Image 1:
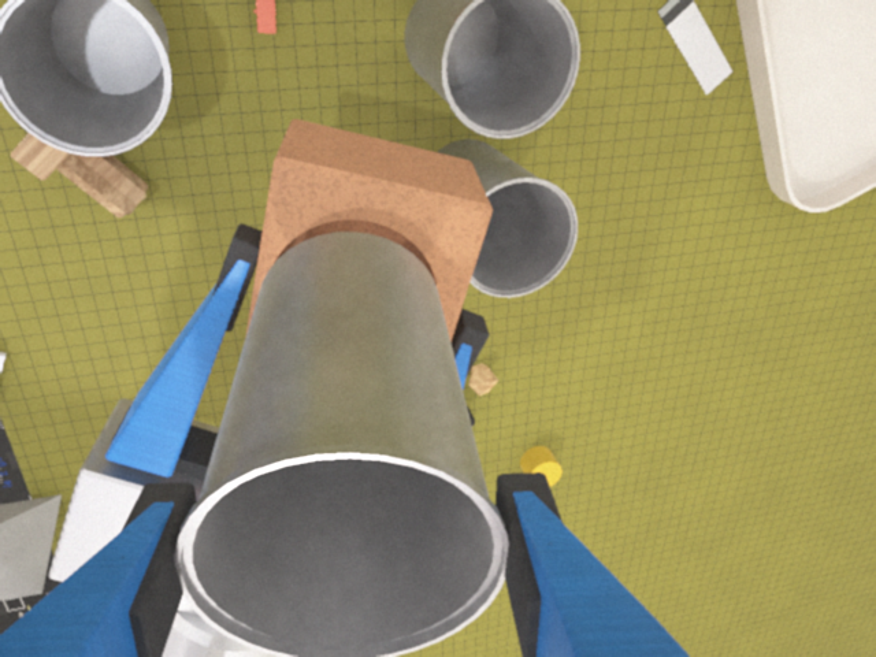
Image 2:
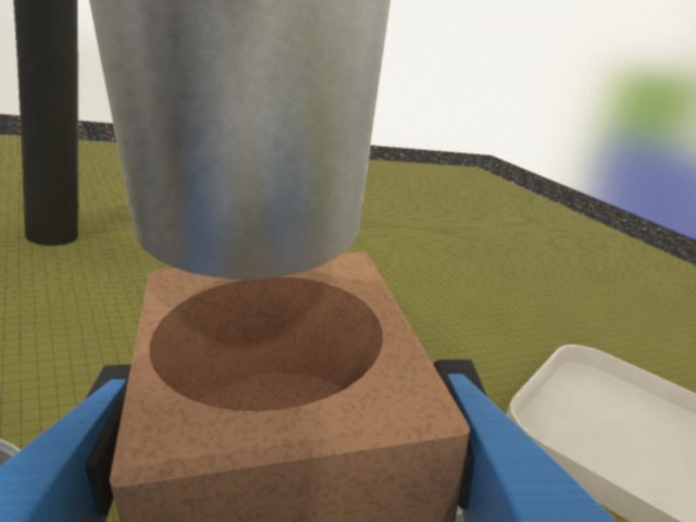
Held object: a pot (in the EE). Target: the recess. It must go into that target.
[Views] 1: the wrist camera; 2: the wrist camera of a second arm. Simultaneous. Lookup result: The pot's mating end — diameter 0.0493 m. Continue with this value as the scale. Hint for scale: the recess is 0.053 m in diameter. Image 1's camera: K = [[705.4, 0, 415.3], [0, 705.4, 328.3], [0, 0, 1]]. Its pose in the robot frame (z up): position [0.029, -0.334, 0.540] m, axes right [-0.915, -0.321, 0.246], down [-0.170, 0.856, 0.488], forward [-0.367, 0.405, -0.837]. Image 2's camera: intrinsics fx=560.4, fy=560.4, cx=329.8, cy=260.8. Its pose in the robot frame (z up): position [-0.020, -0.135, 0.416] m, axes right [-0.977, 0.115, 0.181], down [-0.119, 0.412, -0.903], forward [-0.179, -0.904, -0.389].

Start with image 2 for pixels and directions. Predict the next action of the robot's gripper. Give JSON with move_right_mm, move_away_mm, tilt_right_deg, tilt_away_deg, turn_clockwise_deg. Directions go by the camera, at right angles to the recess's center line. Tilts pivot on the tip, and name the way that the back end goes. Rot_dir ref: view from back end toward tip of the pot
{"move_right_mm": 2.5, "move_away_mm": -8.7, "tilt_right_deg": -2, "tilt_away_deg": 6, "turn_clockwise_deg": 0}
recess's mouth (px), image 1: (352, 301)
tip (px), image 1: (349, 313)
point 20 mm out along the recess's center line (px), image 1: (351, 332)
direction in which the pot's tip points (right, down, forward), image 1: [-0.07, -0.58, 0.82]
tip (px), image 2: (249, 217)
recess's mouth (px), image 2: (268, 331)
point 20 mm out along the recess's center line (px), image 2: (263, 254)
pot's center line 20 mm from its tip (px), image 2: (247, 130)
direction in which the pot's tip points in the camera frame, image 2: [-0.06, 0.84, 0.53]
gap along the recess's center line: 25.1 mm
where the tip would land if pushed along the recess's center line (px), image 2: (256, 312)
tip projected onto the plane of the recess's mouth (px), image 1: (352, 274)
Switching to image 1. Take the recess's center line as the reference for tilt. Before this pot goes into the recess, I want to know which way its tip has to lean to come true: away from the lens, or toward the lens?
Away from the lens
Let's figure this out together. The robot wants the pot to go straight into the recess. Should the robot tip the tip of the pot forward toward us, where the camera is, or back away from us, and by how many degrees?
Back away from us, 6 degrees.
